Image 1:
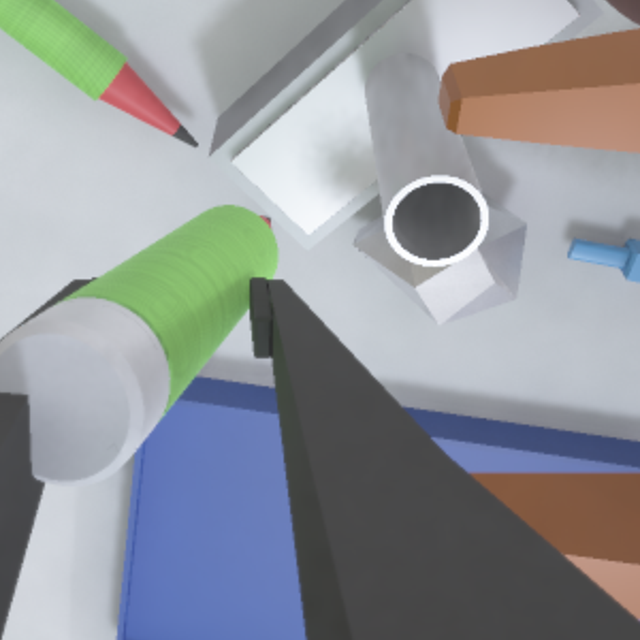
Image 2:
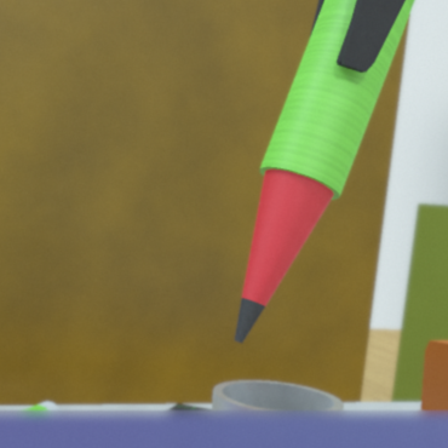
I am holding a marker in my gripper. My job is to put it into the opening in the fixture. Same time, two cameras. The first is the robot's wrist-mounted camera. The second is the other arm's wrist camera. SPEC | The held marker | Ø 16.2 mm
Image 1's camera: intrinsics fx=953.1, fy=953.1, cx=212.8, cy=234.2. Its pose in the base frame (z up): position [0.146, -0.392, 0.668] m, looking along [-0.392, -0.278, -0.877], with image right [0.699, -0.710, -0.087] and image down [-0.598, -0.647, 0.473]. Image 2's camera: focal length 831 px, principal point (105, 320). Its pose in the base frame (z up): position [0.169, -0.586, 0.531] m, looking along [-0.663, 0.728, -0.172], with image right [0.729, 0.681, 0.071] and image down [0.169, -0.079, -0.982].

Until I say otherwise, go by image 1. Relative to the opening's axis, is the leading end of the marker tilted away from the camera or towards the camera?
Away

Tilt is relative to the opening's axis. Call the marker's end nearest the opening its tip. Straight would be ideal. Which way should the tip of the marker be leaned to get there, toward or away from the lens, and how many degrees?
Toward the lens, 19°

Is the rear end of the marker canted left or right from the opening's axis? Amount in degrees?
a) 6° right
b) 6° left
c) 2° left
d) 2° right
b

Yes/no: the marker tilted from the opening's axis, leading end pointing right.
Yes

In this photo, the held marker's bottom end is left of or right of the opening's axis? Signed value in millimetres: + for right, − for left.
-32.9

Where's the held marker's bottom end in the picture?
(266, 220)

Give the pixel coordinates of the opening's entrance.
(436, 222)

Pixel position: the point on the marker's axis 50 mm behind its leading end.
(204, 276)

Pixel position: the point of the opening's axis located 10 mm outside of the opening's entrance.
(442, 246)

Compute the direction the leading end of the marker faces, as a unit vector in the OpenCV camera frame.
[0.24, -0.18, 0.95]

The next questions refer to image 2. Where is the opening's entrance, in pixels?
(277, 396)

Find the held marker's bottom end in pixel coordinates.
(238, 341)

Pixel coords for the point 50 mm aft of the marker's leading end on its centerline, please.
(330, 102)

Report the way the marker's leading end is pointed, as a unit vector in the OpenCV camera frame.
[-0.36, 0.93, 0.00]

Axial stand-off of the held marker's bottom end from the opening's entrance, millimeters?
1.9 mm

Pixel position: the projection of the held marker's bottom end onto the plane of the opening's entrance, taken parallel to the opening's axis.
(237, 351)

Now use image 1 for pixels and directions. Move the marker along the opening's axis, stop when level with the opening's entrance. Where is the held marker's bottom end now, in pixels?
(267, 216)

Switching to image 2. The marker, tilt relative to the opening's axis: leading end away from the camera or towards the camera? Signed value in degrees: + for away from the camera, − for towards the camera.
-13

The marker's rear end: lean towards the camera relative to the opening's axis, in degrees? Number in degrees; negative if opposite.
-13

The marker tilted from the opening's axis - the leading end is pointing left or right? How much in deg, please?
Left, 15°
